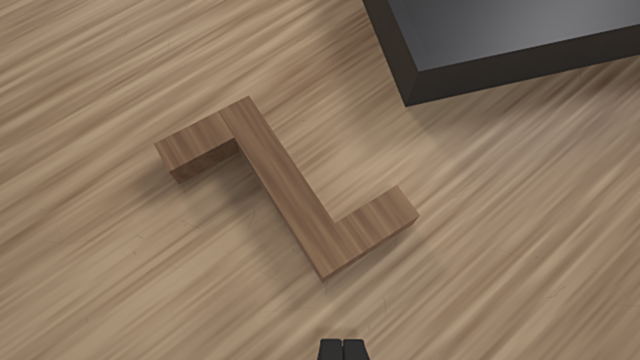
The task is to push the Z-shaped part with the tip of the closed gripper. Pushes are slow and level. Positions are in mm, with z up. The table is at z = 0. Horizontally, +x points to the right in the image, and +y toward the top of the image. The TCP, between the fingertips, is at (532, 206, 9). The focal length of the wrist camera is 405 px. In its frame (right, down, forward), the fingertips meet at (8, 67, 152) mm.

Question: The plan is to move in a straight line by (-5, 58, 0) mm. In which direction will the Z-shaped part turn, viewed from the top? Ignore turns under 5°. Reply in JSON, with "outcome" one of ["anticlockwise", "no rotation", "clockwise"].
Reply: {"outcome": "anticlockwise"}

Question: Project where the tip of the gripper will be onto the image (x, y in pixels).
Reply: (326, 210)

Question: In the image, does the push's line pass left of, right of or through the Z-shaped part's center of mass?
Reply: Right of it
